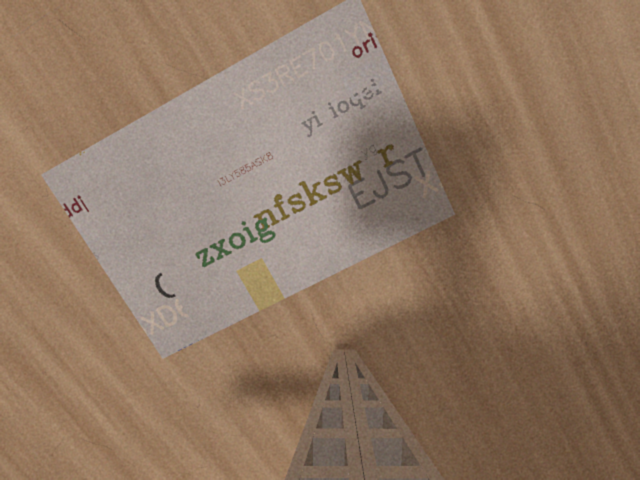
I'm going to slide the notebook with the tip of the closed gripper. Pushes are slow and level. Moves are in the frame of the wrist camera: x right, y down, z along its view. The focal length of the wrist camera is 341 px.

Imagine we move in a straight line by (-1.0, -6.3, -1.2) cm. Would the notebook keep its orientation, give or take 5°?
No

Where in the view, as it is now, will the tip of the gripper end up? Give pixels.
(318, 197)
